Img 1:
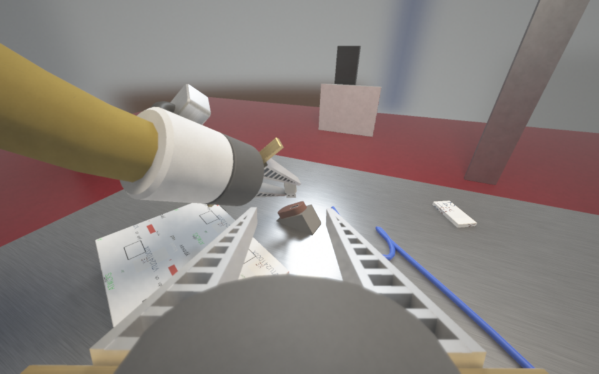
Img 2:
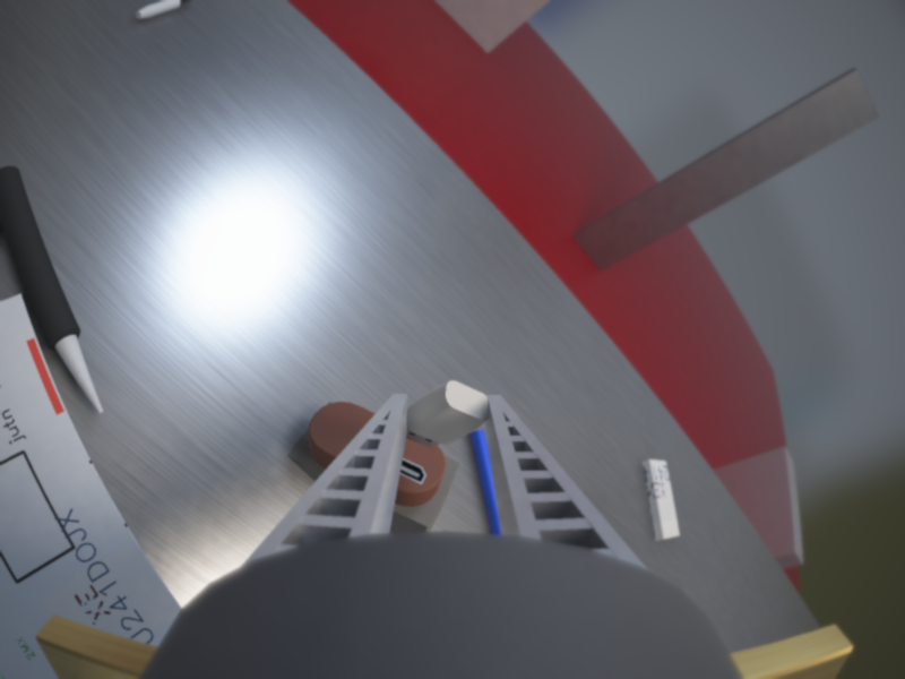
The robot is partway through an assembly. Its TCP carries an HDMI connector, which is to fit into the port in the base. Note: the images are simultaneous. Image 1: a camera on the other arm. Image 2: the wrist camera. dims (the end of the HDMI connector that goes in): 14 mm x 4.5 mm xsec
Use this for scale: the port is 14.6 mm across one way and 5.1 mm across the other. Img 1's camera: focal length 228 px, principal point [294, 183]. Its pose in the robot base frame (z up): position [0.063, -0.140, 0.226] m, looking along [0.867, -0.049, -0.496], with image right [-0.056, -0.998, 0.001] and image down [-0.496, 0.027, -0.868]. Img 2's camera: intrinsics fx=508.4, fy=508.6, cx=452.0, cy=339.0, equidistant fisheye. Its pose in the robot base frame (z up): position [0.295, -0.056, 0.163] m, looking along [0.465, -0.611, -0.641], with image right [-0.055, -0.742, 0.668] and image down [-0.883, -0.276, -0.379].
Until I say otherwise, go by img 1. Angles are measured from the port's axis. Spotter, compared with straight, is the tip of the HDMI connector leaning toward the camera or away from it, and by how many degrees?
Away from the camera, 19°
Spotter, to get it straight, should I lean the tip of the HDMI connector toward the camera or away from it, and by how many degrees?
Toward the camera, 19°
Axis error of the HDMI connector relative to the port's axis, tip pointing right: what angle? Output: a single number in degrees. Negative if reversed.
-20
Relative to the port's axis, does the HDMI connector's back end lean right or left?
right
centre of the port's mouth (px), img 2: [404, 467]
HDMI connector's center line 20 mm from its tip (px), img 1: [290, 185]
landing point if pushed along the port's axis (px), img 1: [296, 205]
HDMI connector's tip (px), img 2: [413, 435]
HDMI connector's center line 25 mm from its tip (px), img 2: [461, 405]
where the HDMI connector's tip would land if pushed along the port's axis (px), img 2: [408, 458]
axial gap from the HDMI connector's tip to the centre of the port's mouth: 14 mm
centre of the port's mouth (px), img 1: [294, 206]
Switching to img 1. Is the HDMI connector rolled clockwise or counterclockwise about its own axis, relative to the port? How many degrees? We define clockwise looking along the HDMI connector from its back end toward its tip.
counterclockwise, 22 degrees
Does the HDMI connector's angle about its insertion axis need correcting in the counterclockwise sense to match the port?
No.
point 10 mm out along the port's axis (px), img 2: [407, 450]
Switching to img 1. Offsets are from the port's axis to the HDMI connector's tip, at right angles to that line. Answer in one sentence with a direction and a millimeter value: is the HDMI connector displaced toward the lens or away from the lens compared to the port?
It is displaced 3 mm away from the lens.
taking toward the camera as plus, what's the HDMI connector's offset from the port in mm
-3 mm
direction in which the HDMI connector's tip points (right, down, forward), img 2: [-0.59, 0.47, 0.66]
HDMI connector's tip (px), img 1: [291, 197]
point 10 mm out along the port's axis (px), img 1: [291, 200]
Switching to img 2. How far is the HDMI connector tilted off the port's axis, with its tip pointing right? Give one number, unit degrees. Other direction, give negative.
-26
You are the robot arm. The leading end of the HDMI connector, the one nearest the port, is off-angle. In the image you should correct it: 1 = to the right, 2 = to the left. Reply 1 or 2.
1
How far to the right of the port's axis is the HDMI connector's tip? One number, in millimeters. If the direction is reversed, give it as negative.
1
